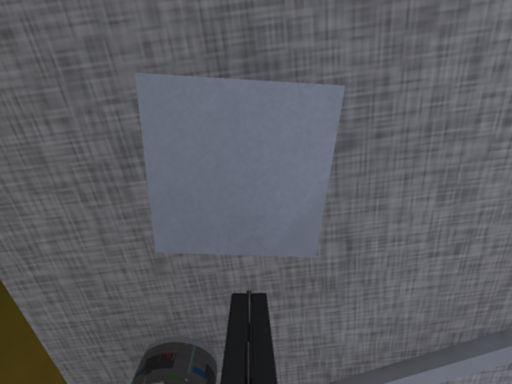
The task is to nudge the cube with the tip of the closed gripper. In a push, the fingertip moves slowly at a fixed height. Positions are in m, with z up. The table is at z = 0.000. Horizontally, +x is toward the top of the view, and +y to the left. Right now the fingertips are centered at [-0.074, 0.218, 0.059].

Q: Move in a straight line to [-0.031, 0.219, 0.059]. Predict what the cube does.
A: It slides along with almost no turn.

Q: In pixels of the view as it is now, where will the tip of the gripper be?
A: [244, 224]
